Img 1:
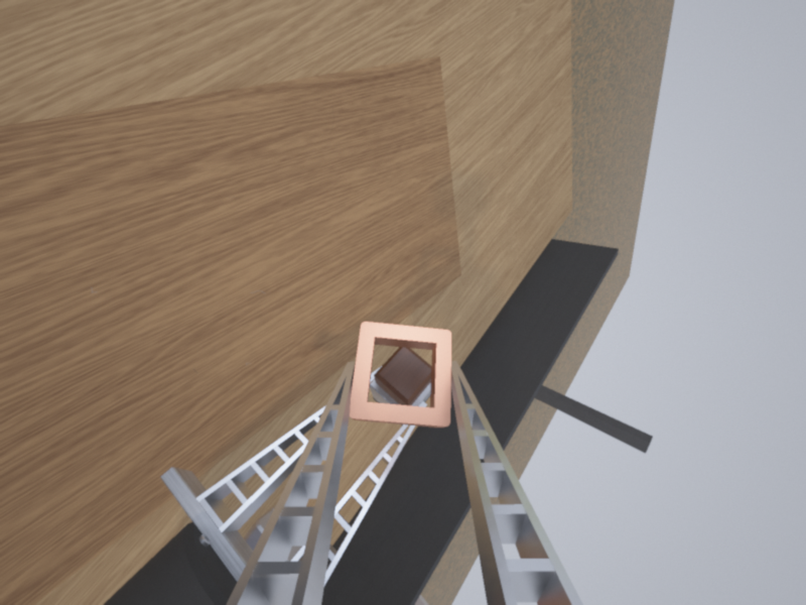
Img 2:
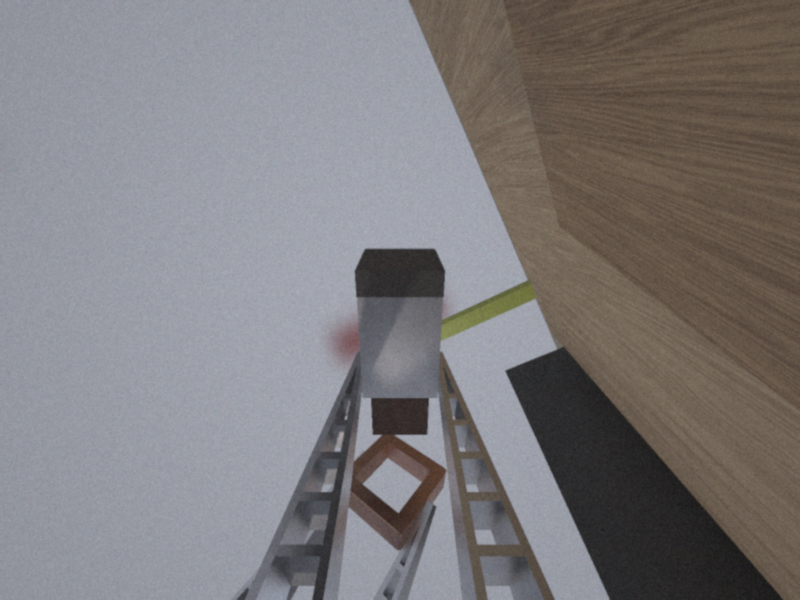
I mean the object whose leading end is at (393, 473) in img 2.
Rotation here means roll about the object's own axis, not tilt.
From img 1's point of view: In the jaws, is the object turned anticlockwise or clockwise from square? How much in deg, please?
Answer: clockwise, 5 degrees

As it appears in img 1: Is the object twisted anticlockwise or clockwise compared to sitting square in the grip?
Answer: clockwise

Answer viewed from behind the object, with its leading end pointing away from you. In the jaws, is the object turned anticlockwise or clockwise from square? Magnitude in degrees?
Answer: clockwise, 5 degrees

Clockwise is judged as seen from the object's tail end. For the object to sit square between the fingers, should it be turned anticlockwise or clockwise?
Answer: anticlockwise
